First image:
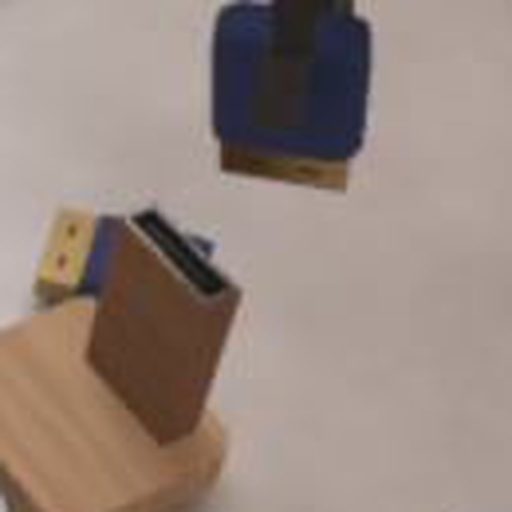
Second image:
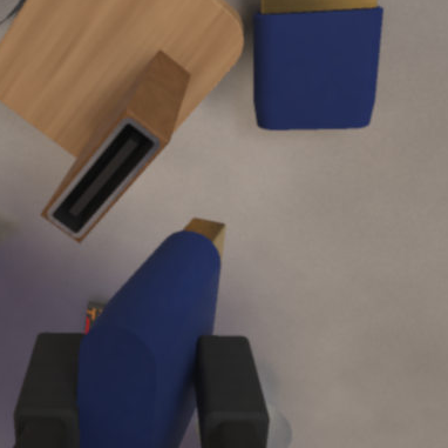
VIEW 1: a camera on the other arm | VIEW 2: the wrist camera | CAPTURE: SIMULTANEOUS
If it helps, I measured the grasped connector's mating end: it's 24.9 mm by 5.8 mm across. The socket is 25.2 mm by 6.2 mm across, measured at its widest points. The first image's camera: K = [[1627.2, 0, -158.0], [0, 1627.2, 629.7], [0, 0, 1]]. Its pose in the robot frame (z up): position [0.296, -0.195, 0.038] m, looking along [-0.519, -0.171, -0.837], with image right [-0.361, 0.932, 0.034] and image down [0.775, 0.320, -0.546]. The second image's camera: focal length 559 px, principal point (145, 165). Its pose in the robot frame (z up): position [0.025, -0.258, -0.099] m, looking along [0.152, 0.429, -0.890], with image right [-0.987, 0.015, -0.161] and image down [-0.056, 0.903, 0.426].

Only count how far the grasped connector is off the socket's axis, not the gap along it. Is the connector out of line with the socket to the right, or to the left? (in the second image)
right
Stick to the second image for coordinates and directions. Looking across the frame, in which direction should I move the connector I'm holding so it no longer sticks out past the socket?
To the left.
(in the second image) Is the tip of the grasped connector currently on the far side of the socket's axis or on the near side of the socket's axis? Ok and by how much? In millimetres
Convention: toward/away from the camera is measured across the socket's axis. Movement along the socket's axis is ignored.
Far side, 9.1 mm
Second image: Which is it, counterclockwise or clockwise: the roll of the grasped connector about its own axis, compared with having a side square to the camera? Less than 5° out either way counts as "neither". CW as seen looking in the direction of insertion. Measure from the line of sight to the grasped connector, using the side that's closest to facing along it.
Counterclockwise
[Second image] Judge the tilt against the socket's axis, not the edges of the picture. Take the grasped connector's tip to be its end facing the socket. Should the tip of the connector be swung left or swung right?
It should be swung left.
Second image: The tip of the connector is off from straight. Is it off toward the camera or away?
away
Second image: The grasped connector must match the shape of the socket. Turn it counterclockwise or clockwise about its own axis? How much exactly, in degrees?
Clockwise, 36°
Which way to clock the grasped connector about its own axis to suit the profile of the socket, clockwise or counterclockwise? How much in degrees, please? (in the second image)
Clockwise, 36°
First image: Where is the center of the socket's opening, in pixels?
(179, 252)
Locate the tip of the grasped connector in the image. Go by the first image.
(285, 171)
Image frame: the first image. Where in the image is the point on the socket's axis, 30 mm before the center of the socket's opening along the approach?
(213, 129)
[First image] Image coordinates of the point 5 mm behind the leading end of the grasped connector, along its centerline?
(285, 154)
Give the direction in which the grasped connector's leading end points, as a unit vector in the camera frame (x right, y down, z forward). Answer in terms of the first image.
[0.21, 0.43, 0.88]
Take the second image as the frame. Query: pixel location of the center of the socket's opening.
(100, 181)
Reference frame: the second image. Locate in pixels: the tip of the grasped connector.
(202, 287)
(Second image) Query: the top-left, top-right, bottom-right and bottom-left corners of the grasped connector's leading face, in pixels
(192, 216), (226, 223), (211, 354), (179, 345)
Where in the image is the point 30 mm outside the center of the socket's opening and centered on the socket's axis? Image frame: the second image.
(49, 281)
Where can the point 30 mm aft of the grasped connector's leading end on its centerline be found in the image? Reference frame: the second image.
(138, 391)
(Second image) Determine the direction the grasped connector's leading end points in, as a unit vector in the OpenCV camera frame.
[0.36, -0.24, 0.90]
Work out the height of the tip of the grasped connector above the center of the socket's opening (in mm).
9.6 mm
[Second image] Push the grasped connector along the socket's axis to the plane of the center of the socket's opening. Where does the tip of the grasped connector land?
(205, 255)
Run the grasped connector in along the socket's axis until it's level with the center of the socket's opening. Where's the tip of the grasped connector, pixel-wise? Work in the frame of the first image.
(272, 208)
